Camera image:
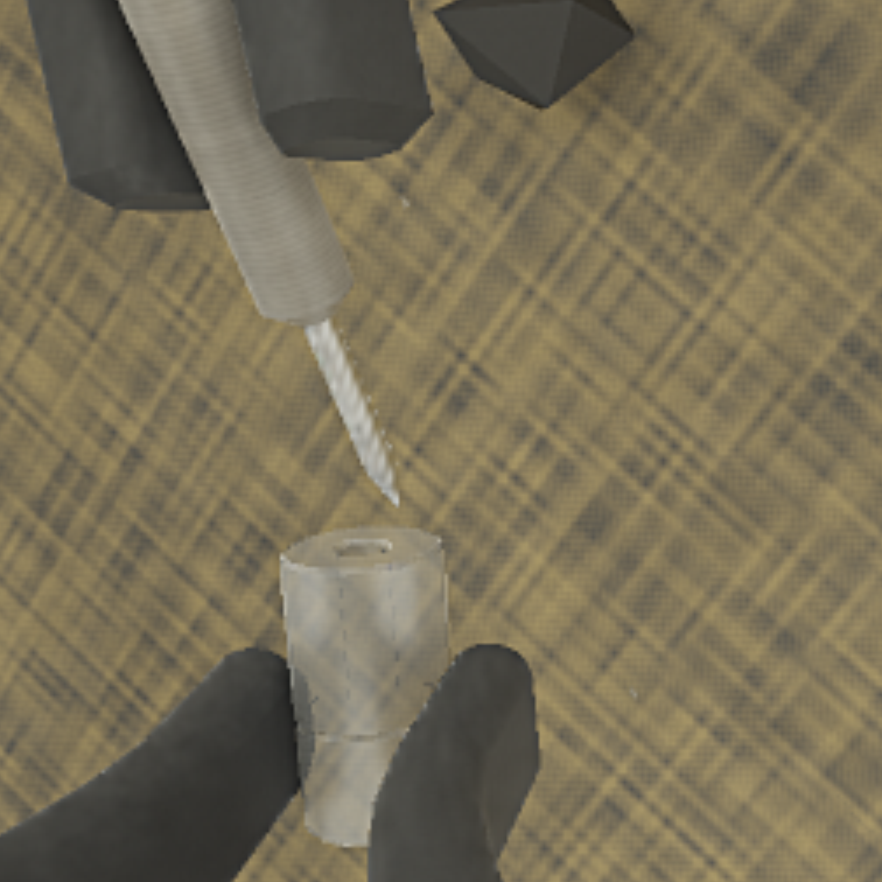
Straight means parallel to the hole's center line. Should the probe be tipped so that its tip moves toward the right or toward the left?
Its tip should move toward the left.

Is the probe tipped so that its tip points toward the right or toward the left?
Its tip points toward the right.

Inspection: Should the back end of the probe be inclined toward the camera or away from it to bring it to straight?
The back end should be inclined 18.9° away from the camera.

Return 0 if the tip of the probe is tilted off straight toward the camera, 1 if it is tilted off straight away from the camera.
1

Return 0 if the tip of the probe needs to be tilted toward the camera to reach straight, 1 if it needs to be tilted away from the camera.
0

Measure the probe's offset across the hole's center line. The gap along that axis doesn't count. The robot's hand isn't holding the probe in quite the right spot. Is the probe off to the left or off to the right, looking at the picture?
It's off to the right.
